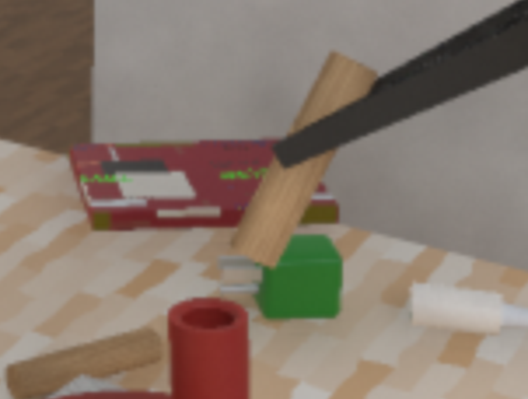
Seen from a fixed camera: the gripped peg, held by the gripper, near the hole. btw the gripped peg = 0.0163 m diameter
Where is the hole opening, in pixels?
(207, 314)

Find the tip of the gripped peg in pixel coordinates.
(252, 254)

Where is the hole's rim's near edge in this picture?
(207, 326)

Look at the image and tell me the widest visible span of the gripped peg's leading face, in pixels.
52 px

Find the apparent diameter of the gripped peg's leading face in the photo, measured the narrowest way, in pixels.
9 px

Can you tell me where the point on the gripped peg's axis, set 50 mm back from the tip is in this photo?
(323, 119)

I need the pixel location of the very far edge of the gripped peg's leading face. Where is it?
(249, 248)

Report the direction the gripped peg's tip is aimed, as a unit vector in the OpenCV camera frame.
[-0.43, 0.89, 0.13]

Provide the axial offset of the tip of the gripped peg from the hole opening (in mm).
24.9 mm

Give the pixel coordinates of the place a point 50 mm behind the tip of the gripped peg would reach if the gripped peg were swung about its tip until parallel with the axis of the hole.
(248, 109)

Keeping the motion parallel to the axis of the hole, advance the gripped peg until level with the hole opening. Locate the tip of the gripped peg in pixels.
(253, 324)

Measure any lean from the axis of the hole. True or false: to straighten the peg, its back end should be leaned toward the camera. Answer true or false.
true

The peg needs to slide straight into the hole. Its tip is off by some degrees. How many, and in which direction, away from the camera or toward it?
12 degrees, toward the camera.

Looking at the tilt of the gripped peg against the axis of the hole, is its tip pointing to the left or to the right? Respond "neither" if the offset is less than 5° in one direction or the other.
Left

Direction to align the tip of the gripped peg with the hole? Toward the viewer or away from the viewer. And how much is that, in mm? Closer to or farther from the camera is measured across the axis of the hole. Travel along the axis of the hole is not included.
Can't tell exactly from this view: probably between 1.0 mm toward and 11.0 mm away. A closer look or another angle would help.

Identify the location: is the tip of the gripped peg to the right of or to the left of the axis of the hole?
Right

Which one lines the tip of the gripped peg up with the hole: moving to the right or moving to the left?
Left
